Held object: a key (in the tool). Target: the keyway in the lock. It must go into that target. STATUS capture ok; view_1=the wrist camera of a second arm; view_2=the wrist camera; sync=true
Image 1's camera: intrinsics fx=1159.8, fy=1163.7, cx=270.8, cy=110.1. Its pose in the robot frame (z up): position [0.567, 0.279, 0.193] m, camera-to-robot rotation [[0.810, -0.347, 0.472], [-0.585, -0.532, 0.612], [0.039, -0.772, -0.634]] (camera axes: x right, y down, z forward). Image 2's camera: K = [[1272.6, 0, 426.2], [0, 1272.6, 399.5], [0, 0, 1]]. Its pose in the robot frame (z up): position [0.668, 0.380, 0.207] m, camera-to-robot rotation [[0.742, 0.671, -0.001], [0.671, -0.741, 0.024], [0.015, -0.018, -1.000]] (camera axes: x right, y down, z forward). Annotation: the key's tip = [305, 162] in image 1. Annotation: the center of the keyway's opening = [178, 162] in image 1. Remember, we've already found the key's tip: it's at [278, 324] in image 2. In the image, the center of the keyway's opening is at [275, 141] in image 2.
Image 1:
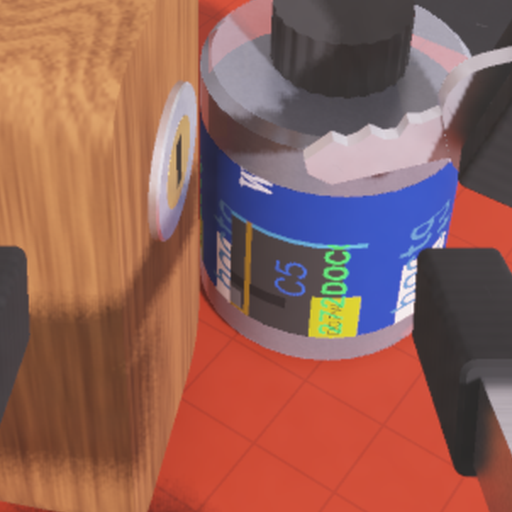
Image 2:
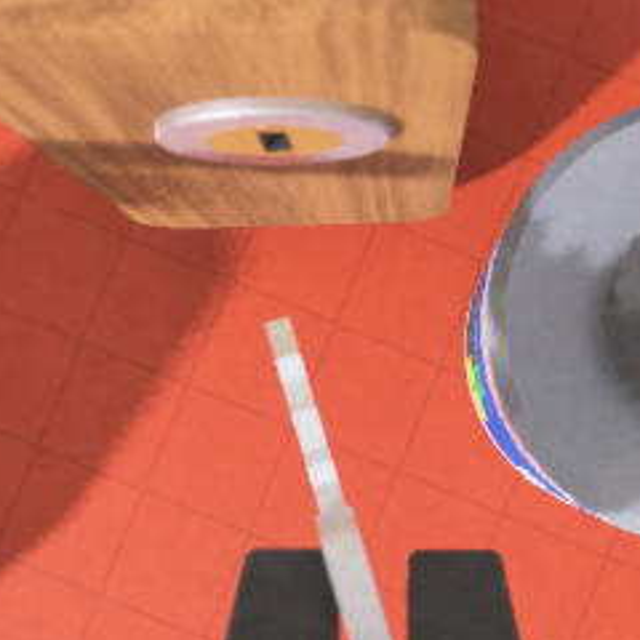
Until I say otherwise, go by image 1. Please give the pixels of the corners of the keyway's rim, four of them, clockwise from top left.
[180, 132], [181, 177], [176, 191], [175, 145]
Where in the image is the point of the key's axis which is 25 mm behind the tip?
[468, 124]
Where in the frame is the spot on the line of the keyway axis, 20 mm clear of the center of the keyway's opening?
[306, 181]
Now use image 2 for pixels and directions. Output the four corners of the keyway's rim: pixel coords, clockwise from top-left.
[255, 131], [286, 131], [294, 150], [265, 151]
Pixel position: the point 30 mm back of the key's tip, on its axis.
[361, 604]
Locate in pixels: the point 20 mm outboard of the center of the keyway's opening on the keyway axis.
[281, 330]
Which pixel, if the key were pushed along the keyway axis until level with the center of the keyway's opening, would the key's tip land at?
[272, 133]
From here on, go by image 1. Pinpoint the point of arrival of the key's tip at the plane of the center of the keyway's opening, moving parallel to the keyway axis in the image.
[178, 143]
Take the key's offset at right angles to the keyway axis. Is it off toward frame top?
Yes
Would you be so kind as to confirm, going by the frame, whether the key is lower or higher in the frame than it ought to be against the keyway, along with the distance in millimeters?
Higher, 2.9 mm
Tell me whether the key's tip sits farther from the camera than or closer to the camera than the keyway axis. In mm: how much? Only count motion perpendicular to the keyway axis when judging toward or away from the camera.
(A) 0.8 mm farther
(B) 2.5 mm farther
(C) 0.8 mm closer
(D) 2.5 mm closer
D
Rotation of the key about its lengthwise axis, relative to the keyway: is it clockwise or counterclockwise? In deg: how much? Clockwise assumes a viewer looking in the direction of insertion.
clockwise, 1 degree
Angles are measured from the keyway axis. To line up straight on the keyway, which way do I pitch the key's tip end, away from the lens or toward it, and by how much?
Away from the lens, 2°
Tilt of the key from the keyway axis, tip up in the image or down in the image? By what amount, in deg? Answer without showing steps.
down, 21 degrees
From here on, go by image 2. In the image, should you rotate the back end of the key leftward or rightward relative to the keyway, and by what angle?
Leftward, 14°
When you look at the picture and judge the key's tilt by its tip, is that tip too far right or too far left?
The tip is too far left.
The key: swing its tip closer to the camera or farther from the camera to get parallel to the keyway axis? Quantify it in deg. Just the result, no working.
closer, 16 degrees
